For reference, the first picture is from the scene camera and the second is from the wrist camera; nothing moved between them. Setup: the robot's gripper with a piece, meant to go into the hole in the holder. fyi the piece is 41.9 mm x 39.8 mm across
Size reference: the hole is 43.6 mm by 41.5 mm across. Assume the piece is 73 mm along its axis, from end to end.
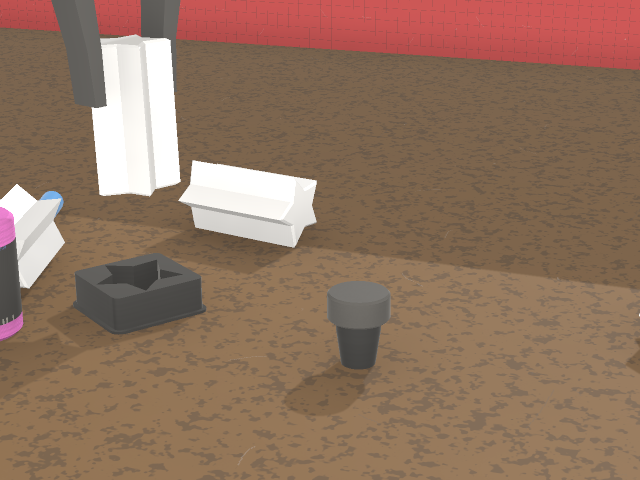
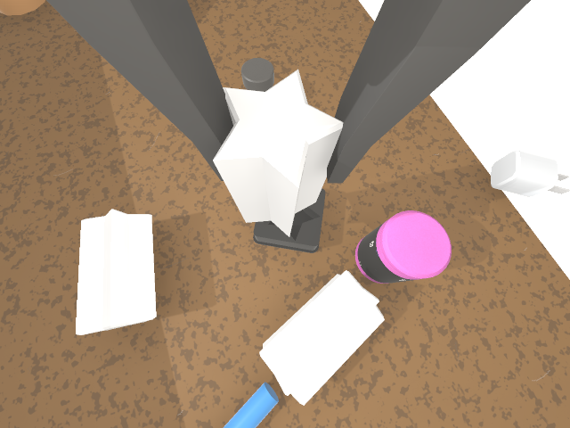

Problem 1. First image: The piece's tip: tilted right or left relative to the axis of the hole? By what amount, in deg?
2° right

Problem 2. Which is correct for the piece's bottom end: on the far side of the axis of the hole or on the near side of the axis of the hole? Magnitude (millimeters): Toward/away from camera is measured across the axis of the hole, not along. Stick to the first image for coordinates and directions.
13 mm to the far side

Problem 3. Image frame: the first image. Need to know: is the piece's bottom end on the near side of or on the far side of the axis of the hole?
Far side

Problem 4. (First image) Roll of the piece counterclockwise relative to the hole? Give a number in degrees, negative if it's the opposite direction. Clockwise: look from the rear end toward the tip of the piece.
9

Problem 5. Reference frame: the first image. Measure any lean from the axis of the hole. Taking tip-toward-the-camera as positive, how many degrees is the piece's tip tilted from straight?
2 degrees

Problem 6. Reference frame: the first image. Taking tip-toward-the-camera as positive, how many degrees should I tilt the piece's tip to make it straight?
-2 degrees

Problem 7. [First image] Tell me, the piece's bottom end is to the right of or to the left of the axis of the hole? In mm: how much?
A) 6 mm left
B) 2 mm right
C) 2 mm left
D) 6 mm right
B

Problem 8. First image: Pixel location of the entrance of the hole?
(137, 274)

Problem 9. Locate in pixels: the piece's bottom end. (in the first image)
(136, 187)

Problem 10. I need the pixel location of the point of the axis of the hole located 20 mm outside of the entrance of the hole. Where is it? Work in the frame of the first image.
(135, 236)

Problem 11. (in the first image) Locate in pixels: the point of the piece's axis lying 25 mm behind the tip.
(132, 138)

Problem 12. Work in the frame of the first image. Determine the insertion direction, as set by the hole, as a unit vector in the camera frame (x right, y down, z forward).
[0.01, 0.95, 0.32]

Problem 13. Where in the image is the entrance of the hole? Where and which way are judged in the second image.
(290, 211)

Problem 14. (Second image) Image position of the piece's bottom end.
(278, 202)

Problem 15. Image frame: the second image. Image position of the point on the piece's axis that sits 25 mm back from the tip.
(277, 185)

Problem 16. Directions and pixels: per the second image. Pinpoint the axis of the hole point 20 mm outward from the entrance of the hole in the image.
(291, 201)

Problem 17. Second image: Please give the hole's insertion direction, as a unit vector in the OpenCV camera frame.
[-0.01, 0.32, 0.95]

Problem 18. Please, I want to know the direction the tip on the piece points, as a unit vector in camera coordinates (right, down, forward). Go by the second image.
[-0.02, 0.29, 0.96]

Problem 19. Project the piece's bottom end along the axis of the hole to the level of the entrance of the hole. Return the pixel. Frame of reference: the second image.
(278, 222)

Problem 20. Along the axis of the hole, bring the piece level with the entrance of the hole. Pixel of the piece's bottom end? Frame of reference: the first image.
(140, 265)
